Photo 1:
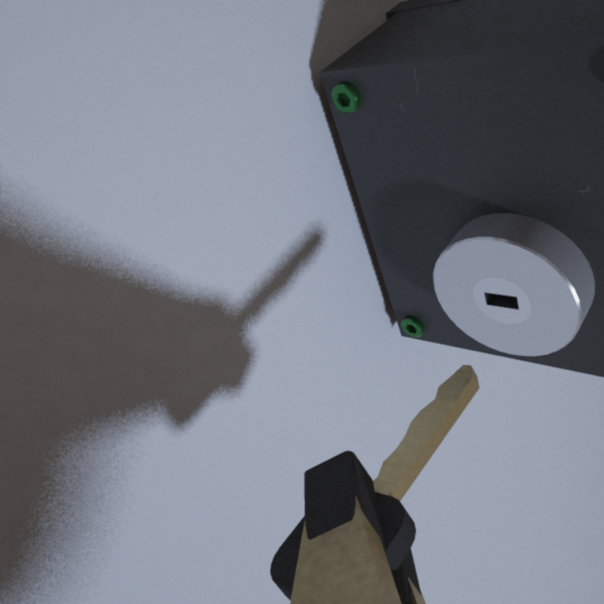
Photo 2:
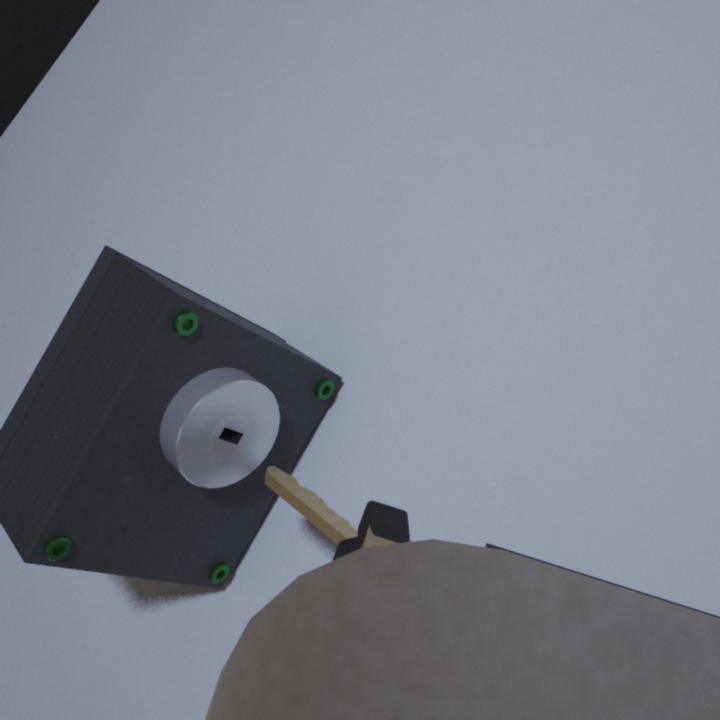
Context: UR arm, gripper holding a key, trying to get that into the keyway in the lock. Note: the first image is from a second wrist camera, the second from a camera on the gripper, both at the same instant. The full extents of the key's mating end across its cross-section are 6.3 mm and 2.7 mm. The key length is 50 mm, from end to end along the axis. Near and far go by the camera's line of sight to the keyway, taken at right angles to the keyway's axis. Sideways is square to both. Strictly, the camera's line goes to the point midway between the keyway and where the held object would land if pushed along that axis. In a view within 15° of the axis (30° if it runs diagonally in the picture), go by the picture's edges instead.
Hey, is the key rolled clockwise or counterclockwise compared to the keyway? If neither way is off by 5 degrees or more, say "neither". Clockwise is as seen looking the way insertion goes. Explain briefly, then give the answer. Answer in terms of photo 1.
Across its tip, its midline runs from (467, 365) to (473, 376)
Matched to the keyway, that would run from (468, 365) to (471, 375)
So it's rolled about 17° counterclockwise
=> Counterclockwise
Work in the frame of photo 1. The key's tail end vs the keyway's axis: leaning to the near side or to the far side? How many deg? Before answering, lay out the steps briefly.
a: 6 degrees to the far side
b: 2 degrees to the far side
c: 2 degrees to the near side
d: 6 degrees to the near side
Tip at (470, 370)
20 mm back along its center line: (413, 449)
If it were straight, that would be at (420, 452)
The difference has a component of 1.7 px to the far side
At about 2.84 px/mm, that's 1.7 / 2.84 = 0.6 mm
Its tail end leans asin(0.6 / 20) = 2° that way, so its tip points to the near side
=> b
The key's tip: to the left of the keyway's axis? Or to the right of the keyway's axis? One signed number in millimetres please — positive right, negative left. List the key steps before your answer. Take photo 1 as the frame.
Tip at (470, 370), keyway at (501, 300)
Gap along the axis ≈ 20.2 mm
Pushed straight in, it lands at (512, 302)
Its miss has a component of 9.9 px right
Scale that way ≈ 5.11 px/mm
Offset = 9.9 / 5.11 = 1.9 mm
=> 1.9
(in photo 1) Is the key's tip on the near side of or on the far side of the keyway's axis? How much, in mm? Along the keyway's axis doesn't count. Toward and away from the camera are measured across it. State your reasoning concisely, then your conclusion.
Photo 1: tip at (470, 370), keyway at (501, 300)
Photo 2: tip at (269, 471), keyway at (231, 436)
Let g be the gap along the axis, d the offset away from photo 1's camera, and s the offset to the right in photo 1
s ≈ 1.9 mm
In photo 1 it looks 13.9 mm out along the axis: 0.72 g + 0.69 d - 0.01 s = 13.9
In photo 2 it looks 0.5 mm across the axis (down is positive): -0.97 d - 0.25 s = 0.5
Solving: g = 20.3 mm, d = -1.0 mm
=> Near side, 1.0 mm
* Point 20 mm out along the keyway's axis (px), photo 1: (459, 367)
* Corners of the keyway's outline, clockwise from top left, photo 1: (484, 292), (517, 296), (519, 309), (486, 304)
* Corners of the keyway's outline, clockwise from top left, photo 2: (224, 426), (243, 433), (237, 445), (217, 438)
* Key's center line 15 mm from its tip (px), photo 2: (309, 504)
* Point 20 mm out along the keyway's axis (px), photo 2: (274, 473)
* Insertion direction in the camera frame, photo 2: [-0.64, -0.38, 0.67]
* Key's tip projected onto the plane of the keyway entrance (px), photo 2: (225, 433)
